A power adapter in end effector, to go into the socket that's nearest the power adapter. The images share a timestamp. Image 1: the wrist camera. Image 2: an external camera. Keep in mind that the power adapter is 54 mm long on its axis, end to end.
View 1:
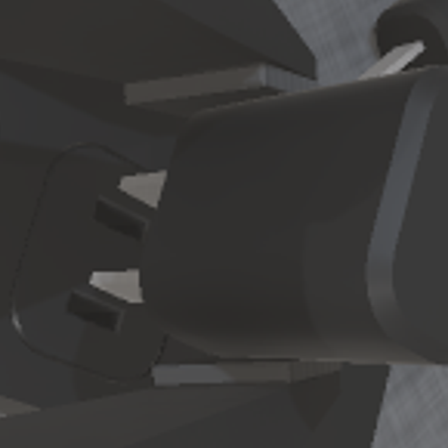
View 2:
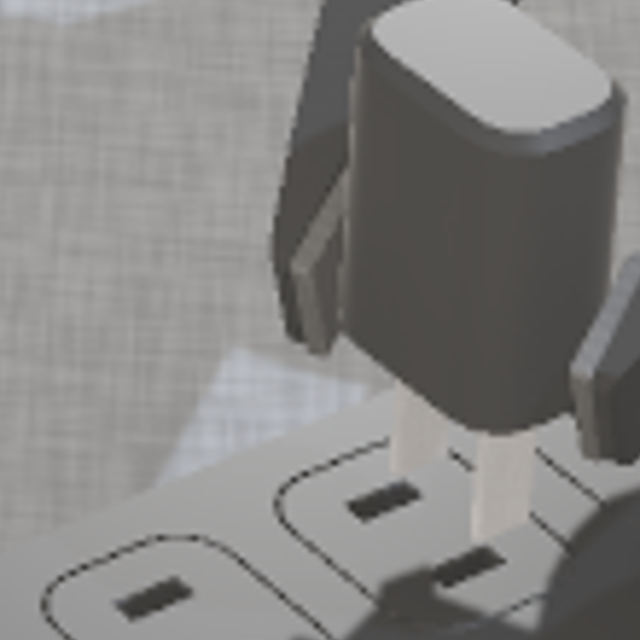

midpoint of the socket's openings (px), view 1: (108, 265)
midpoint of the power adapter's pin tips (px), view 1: (124, 240)
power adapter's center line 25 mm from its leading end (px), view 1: (256, 231)
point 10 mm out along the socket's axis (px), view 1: (152, 261)
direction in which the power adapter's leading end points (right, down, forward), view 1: [-0.75, -0.07, 0.65]
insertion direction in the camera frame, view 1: [-0.73, -0.06, 0.68]
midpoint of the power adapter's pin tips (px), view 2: (458, 497)
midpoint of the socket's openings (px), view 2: (424, 533)
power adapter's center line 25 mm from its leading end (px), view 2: (473, 299)
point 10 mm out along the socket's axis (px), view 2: (433, 454)
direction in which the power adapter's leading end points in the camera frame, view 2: [0.01, 0.86, 0.51]
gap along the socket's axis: 5.4 mm
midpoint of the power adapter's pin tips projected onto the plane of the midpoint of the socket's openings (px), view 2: (453, 539)
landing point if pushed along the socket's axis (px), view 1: (101, 243)
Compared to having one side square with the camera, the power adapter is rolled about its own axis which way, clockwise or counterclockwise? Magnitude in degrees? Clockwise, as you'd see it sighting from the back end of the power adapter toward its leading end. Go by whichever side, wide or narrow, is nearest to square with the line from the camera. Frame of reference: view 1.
27 degrees clockwise
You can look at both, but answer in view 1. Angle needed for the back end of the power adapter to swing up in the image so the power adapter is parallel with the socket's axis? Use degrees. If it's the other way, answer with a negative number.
1
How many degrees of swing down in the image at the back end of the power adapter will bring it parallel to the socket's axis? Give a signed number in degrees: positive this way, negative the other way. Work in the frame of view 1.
-1
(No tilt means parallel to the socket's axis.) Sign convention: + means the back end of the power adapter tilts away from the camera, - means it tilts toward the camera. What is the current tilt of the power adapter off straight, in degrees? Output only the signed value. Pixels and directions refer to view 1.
+2
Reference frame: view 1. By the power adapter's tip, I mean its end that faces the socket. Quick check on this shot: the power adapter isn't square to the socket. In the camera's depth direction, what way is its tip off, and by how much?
Toward the camera, 2°
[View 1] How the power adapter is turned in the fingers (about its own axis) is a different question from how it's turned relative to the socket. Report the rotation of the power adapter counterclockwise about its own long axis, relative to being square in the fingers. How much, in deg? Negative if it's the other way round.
-25
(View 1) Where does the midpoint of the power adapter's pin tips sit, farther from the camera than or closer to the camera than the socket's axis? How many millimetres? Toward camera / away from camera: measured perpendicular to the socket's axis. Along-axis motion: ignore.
0.5 mm closer
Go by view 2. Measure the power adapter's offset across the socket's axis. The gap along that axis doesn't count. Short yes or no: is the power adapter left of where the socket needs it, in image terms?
No
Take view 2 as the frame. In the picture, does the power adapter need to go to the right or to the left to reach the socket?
It needs to go to the left.
